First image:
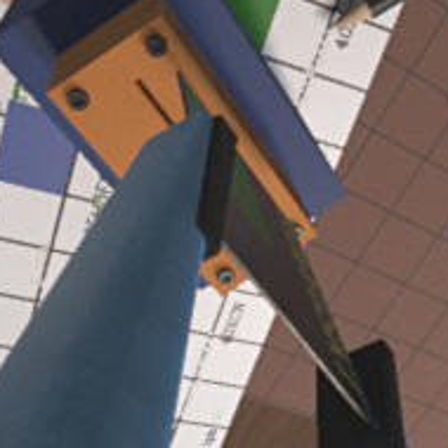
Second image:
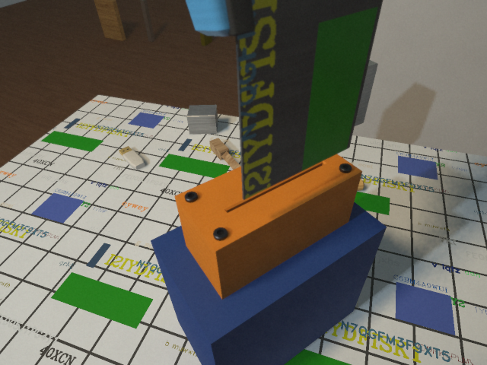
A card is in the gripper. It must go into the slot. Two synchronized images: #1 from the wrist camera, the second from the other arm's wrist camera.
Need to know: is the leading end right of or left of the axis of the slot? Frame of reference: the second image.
Right
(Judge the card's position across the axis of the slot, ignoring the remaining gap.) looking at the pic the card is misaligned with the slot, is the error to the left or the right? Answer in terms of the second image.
to the right
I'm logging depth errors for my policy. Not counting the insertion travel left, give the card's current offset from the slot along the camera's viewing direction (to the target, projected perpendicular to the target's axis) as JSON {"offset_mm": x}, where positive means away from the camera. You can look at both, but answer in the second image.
{"offset_mm": -8.6}
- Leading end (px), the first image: (239, 155)
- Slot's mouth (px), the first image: (197, 158)
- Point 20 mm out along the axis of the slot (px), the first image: (204, 187)
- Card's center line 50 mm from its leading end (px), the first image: (270, 244)
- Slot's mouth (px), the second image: (278, 184)
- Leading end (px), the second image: (300, 171)
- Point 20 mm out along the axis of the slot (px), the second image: (280, 148)
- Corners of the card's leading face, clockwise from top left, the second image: (245, 197), (345, 148), (347, 149), (247, 198)
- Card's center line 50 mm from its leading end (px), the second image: (314, 42)
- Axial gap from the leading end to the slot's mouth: 15.9 mm
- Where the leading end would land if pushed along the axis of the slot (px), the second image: (297, 199)
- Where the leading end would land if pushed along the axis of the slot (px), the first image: (232, 134)
